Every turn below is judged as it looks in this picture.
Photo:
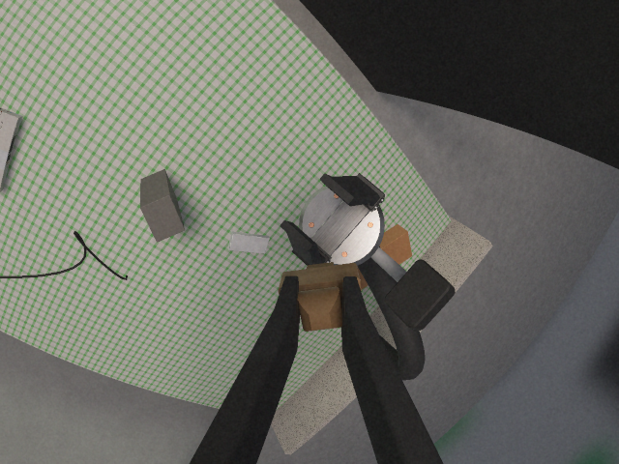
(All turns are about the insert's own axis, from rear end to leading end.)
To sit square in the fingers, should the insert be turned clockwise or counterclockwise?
clockwise
